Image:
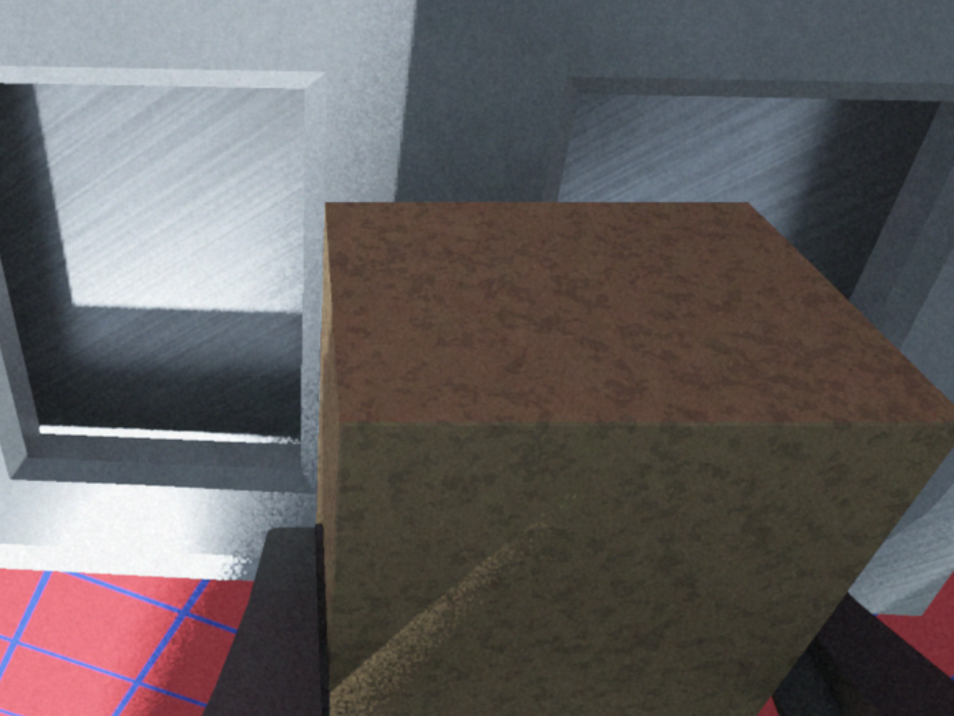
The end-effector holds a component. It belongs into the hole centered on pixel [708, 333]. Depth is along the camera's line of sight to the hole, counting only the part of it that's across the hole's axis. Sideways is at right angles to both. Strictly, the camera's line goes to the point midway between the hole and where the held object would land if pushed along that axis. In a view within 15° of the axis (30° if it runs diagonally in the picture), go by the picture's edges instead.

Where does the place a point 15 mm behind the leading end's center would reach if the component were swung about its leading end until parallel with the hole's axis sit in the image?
(520, 541)
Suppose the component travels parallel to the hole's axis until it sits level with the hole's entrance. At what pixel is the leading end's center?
(472, 340)
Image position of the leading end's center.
(490, 416)
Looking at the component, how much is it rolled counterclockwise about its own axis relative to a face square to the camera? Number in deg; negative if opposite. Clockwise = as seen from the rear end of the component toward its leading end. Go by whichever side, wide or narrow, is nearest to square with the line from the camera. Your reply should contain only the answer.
-21
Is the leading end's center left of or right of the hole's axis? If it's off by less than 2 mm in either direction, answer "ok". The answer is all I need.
Left
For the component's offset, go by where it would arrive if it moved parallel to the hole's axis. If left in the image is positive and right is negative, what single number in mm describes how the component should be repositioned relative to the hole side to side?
-21 mm
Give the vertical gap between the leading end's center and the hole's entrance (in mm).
13
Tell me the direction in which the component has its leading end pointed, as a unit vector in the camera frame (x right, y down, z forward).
[0.00, -0.61, 0.79]
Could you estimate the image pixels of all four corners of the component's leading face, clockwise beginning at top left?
(324, 201), (747, 201), (604, 563), (315, 563)
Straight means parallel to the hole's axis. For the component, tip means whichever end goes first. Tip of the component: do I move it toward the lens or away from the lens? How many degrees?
Away from the lens, 5°
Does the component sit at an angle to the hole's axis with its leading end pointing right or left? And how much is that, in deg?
1 deg left
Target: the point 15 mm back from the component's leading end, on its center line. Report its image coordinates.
(530, 551)
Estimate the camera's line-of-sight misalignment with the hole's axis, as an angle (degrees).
40
